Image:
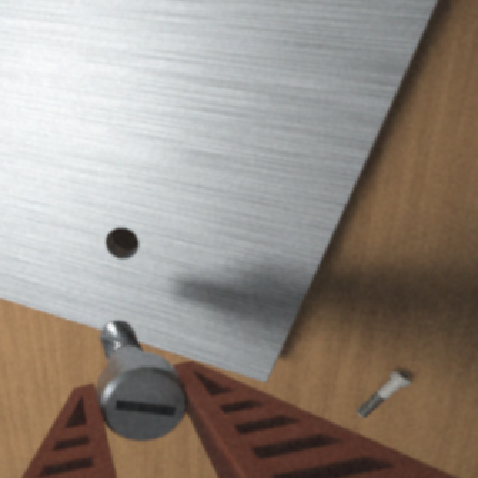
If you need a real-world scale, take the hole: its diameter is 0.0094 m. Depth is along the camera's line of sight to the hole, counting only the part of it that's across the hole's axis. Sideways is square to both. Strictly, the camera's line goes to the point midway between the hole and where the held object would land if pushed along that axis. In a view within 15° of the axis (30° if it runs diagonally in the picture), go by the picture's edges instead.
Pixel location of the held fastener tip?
x=116, y=334
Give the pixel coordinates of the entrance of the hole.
x=122, y=243
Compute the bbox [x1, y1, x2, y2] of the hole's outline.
[105, 227, 139, 259]
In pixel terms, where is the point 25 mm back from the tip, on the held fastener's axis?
x=141, y=398
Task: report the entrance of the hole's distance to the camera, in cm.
12.8 cm
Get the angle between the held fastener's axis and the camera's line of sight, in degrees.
28 degrees
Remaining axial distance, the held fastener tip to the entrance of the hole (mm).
29 mm
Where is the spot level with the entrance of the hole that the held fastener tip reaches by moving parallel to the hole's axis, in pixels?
x=140, y=282
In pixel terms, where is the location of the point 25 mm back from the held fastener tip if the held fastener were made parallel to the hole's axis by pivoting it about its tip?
x=84, y=405
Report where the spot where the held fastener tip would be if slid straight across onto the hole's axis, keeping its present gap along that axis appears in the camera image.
x=93, y=287
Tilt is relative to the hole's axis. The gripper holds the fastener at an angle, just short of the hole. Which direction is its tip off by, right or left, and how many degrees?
Left, 19 degrees
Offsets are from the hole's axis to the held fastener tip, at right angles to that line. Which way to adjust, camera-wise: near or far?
Near.
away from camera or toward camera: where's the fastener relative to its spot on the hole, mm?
away from camera, 8 mm
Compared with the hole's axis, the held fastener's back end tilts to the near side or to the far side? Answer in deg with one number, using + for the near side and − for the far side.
15
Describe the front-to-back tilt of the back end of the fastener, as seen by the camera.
Leaning toward the camera
